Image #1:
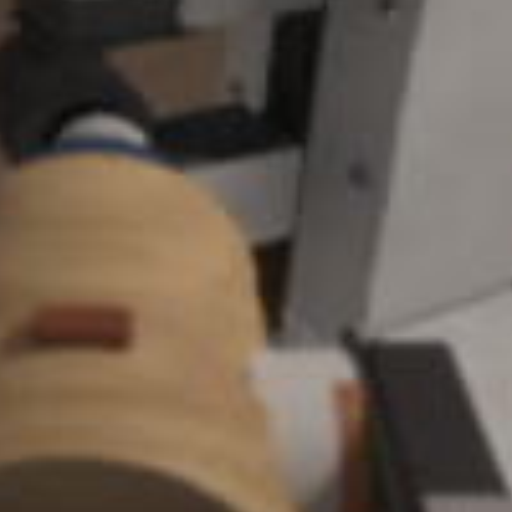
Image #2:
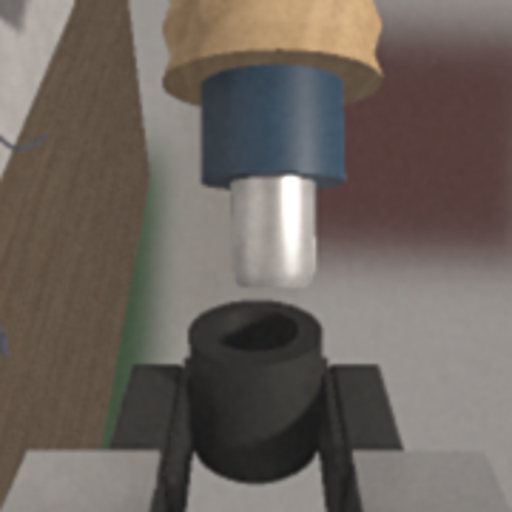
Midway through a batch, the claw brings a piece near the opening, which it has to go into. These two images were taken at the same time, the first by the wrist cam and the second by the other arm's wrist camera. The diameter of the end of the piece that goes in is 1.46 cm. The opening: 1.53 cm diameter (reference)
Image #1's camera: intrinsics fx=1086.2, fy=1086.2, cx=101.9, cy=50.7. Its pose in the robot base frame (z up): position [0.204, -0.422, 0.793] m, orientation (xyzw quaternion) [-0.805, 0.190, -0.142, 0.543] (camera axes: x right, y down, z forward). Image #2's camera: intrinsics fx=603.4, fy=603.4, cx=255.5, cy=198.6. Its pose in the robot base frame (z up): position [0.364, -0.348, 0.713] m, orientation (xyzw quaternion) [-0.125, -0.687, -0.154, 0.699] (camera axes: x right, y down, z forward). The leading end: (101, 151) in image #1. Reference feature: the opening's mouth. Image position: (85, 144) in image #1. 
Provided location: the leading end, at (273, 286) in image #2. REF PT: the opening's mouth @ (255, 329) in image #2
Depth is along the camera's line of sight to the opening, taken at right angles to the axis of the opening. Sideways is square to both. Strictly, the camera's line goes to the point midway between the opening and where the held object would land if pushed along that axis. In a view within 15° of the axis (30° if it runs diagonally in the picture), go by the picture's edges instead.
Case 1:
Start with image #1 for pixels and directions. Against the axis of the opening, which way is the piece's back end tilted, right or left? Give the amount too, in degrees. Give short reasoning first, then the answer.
Leading end at (101, 151)
50 mm back along its center line: (89, 378)
If it were straight, that would be at (258, 365)
The difference has a component of 143.5 px left
At about 9.18 px/mm, that's 143.5 / 9.18 = 15.6 mm
Its back end leans asin(15.6 / 50) = 18° that way, so its leading end points right
So: Left, 18°
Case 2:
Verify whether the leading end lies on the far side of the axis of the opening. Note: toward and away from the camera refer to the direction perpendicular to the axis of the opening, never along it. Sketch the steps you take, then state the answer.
Image #1: leading end at (101, 151), opening at (85, 144)
Image #2: leading end at (273, 286), opening at (255, 329)
Let g be the gap along the axis, d the offset away from image #1's camera, and s the offset to the right in image #1
s ≈ 1.4 mm
In image #1 it looks 2.2 mm out along the axis: 0.58 g + 0.82 d - 0.01 s = 2.2
In image #2 it looks 7.2 mm out along the axis: 0.88 g - 0.26 d - 0.39 s = 7.2
Solving: g = 7.9 mm, d = -2.9 mm
So: No
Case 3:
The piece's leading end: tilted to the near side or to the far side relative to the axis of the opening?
Far side
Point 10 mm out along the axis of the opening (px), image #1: (107, 176)
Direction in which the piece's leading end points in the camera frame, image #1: [0.02, -0.41, 0.91]
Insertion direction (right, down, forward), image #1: [-0.35, -0.40, 0.85]
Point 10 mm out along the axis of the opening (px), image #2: (255, 276)
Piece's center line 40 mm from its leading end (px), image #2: (271, 62)
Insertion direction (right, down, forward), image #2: [0.01, 0.96, 0.27]
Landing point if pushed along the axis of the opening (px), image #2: (273, 327)
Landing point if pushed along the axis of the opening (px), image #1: (83, 127)
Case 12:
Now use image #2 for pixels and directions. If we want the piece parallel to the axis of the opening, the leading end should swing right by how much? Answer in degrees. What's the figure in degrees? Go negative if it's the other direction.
0
